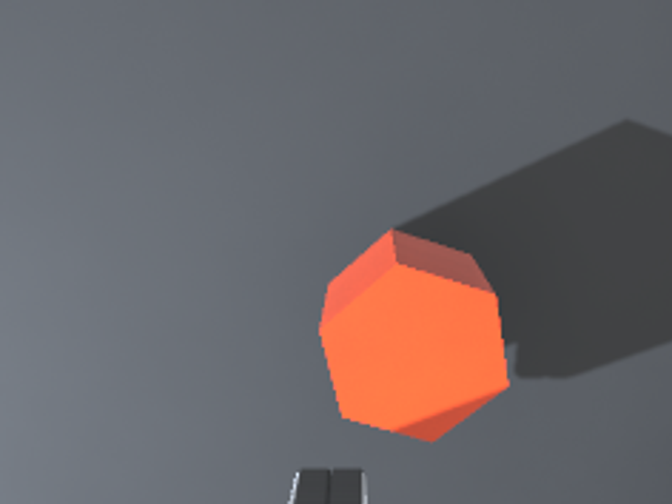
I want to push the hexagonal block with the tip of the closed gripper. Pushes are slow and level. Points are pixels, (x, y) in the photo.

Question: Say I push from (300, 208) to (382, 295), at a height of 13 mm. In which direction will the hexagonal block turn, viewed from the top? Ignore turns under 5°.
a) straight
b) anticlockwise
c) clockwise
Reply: a
